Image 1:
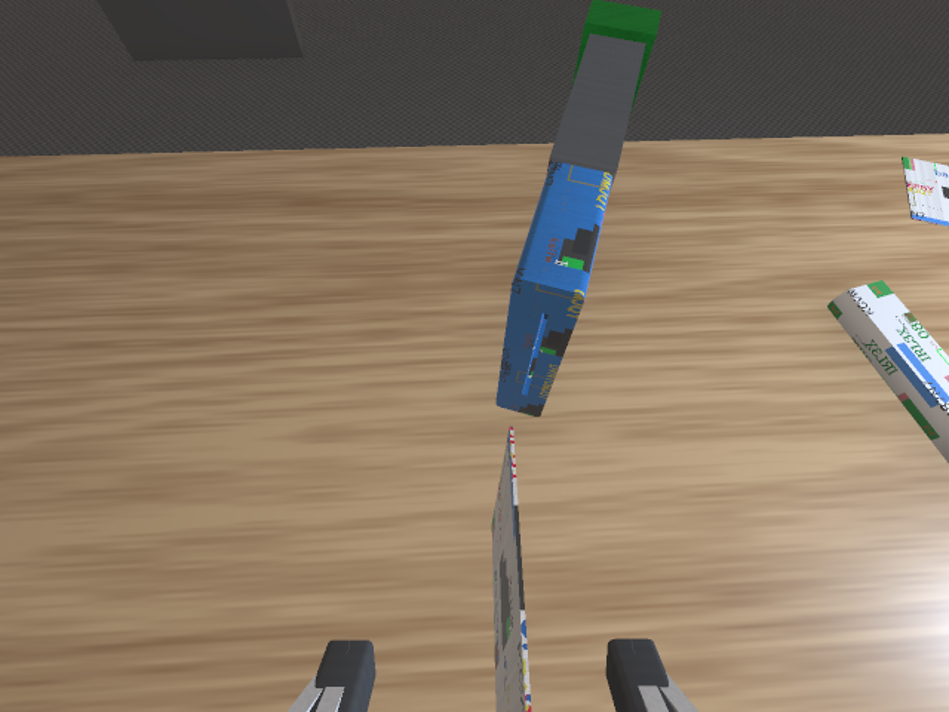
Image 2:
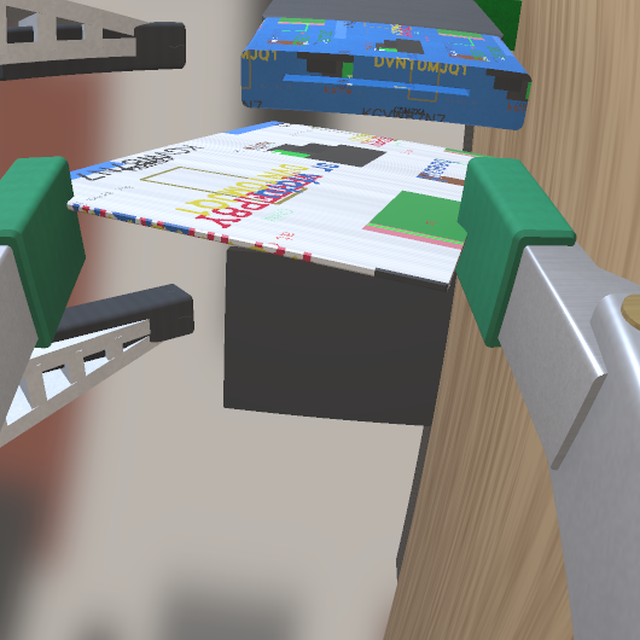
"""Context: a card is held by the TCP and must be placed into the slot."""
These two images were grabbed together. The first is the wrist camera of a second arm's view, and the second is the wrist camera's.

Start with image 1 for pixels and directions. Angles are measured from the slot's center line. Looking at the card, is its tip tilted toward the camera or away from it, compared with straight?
away
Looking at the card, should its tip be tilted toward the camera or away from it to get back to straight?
toward
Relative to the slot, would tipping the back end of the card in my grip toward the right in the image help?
No
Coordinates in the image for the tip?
[500, 481]
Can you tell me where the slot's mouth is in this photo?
[533, 361]
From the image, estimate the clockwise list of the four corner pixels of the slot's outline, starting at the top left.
[542, 315], [548, 317], [527, 394], [522, 393]
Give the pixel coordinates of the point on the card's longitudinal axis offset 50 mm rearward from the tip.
[509, 698]
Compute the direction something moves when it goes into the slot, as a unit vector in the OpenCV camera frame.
[0.29, -0.85, 0.45]
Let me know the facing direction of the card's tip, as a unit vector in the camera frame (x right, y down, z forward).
[0.00, -0.73, 0.69]
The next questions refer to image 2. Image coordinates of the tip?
[379, 138]
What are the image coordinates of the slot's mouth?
[376, 83]
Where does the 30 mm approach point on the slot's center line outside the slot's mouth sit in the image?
[378, 122]
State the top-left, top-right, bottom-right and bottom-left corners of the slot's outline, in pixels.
[285, 74], [466, 89], [466, 94], [285, 79]
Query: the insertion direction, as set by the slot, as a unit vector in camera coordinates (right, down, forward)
[0.12, -0.59, 0.80]
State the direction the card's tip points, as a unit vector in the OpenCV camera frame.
[0.38, -0.31, 0.87]
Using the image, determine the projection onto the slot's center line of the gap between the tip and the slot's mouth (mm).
40 mm
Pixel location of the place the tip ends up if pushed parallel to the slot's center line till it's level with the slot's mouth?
[376, 83]
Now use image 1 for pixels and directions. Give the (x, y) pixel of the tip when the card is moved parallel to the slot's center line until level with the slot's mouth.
[533, 361]
